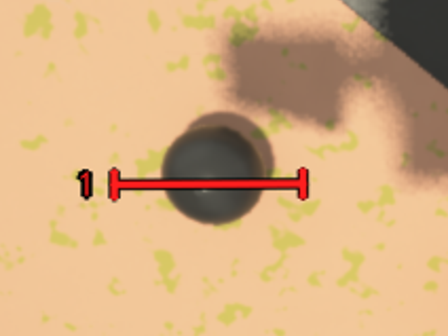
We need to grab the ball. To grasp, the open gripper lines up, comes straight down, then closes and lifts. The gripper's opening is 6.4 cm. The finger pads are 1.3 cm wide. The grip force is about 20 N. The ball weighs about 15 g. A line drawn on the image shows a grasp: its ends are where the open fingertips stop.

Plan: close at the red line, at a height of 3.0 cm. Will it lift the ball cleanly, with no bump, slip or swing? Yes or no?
No
